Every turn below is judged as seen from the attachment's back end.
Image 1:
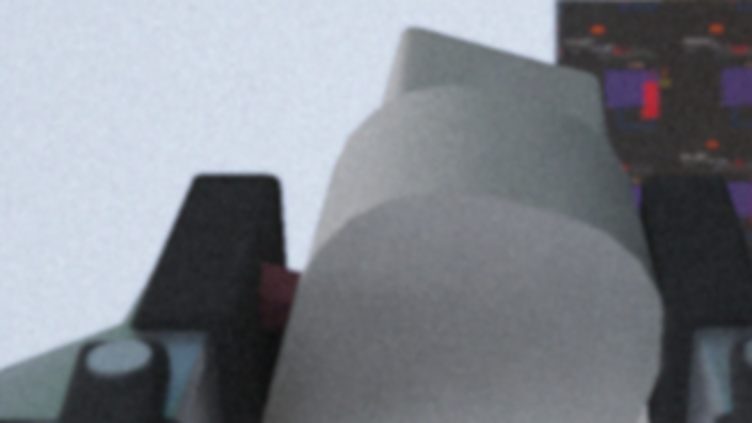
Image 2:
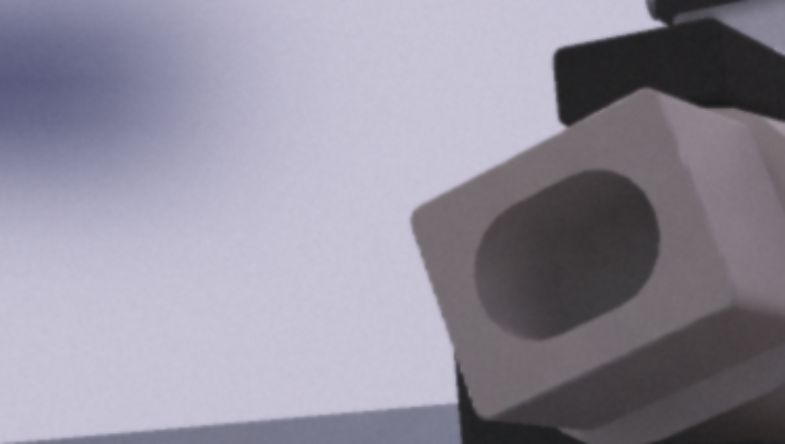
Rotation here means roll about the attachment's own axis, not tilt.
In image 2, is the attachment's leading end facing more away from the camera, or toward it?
Toward
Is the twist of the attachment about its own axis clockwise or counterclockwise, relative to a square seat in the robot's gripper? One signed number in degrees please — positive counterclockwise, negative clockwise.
-16.0
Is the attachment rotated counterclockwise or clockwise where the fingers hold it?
Clockwise
